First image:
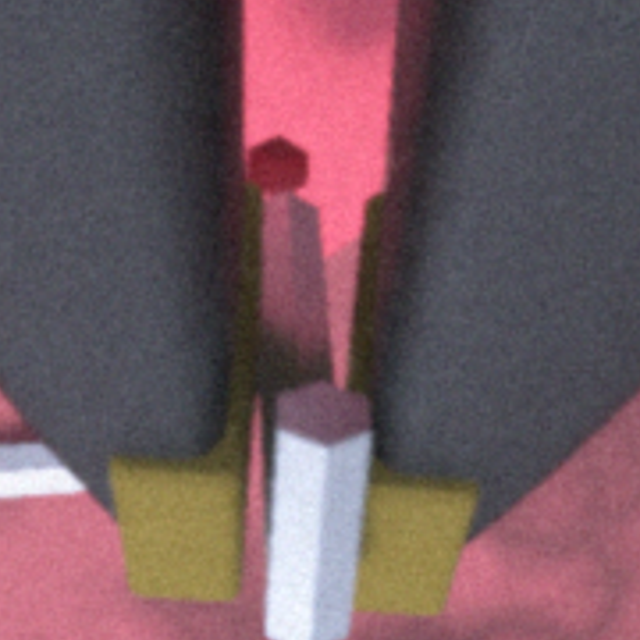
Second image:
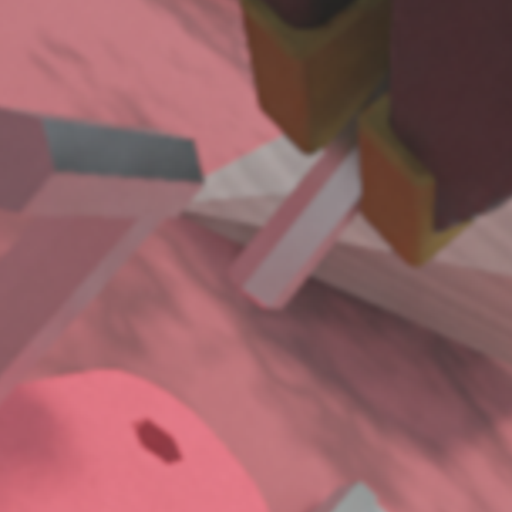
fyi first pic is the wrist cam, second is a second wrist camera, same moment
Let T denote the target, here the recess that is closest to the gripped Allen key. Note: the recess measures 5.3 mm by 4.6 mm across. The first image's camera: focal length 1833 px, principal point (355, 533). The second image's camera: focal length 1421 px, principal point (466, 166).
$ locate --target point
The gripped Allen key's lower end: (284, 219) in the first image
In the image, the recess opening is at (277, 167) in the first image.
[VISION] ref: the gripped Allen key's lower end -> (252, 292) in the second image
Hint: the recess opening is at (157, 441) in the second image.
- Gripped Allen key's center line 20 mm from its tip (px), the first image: (298, 418)
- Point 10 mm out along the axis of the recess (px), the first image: (270, 236)
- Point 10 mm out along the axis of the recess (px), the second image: (238, 352)
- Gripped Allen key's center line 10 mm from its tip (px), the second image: (335, 188)
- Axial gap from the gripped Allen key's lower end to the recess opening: 15.9 mm
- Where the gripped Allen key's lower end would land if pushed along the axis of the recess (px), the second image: (118, 439)
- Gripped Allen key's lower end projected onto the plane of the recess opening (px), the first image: (294, 108)
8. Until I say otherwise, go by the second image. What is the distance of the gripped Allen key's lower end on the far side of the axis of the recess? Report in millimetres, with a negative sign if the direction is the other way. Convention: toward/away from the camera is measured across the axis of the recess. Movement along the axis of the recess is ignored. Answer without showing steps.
-4.3
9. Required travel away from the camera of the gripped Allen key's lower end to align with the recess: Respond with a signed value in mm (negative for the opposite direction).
4.3
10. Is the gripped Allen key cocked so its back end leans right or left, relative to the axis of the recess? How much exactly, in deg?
3° left
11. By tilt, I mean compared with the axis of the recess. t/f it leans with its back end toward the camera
false
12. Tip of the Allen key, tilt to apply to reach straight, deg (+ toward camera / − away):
-6°
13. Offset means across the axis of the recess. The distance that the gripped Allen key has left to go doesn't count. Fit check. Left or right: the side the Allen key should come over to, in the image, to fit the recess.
Right
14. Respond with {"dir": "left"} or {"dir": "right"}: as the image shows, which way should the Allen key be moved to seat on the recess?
{"dir": "right"}
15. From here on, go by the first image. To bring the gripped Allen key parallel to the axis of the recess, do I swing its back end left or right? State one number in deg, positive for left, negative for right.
5
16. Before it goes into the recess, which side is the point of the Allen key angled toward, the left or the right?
It's angled toward the left.
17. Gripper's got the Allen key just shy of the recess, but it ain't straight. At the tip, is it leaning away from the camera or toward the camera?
Toward
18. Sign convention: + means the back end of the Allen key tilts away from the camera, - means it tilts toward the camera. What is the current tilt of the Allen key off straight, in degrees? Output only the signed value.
+4
